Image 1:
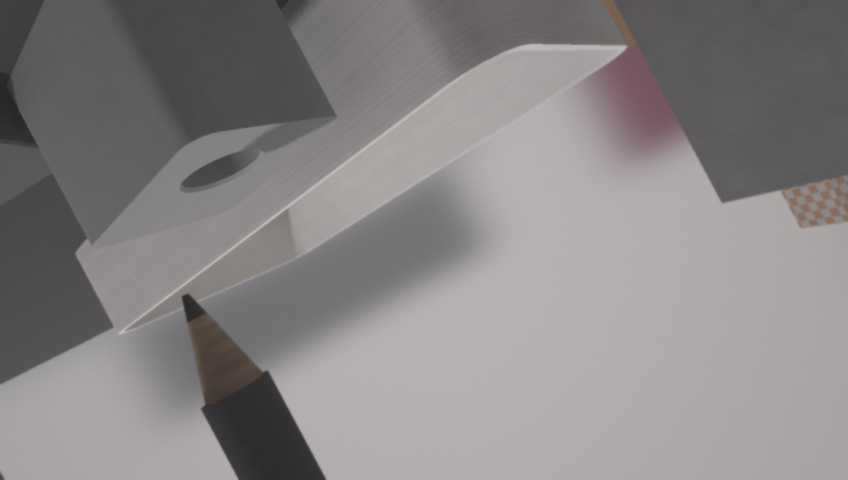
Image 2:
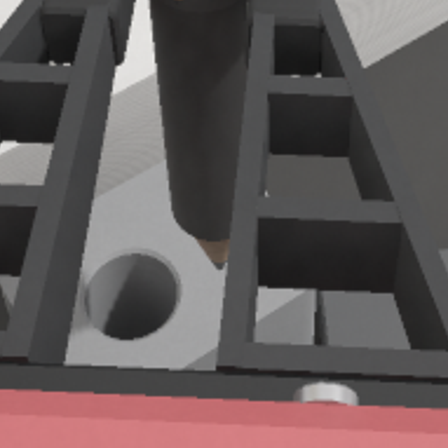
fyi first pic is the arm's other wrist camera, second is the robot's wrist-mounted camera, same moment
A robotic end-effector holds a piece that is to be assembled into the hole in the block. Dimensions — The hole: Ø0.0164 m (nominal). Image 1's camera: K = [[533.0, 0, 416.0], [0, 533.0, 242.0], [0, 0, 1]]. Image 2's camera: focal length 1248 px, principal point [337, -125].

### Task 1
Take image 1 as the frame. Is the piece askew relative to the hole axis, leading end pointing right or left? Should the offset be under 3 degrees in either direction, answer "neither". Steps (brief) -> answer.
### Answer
Leading end at [184, 294]
30 mm back along its center line: [258, 432]
If it were straight, that would be at [258, 432]
The difference has a component of 0.0 px left
At about 5.67 px/mm, that's 0.0 / 5.67 = 0.0 mm
Its tail end leans asin(0.0 / 30) = 0° that way
Answer: neither
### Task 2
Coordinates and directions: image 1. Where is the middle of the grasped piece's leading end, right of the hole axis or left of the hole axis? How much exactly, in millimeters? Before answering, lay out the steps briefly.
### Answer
Leading end at [184, 294], hole at [223, 171]
Gap along the axis ≈ 18.5 mm
Pushed straight in, it lands at [139, 209]
Its miss has a component of 92.9 px left
Scale that way ≈ 5.43 px/mm
Offset = 92.9 / 5.43 = 17.1 mm
Answer: Left, 17.1 mm
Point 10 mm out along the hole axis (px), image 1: [247, 215]
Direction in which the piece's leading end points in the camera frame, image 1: [-0.47, -0.88, 0.00]
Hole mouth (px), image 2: [130, 293]
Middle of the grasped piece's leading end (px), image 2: [219, 266]
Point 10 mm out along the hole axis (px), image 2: [126, 265]
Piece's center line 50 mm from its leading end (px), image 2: [208, 86]
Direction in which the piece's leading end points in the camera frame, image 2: [-0.04, 0.71, 0.70]
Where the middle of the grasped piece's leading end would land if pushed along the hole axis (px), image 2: [223, 318]
